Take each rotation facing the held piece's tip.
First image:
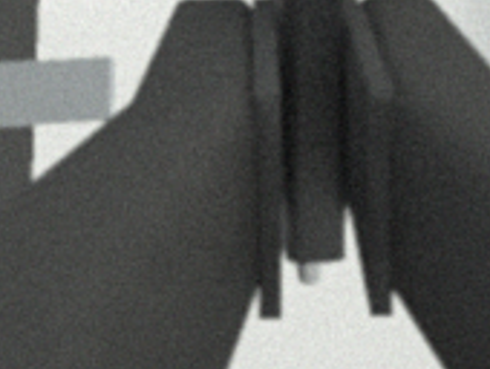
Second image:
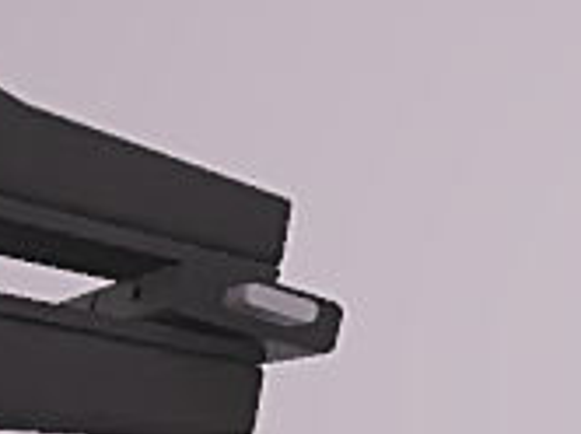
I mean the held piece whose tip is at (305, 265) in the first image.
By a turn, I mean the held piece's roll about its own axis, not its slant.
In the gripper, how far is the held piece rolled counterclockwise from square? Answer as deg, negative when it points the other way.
-4
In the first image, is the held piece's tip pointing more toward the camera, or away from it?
away
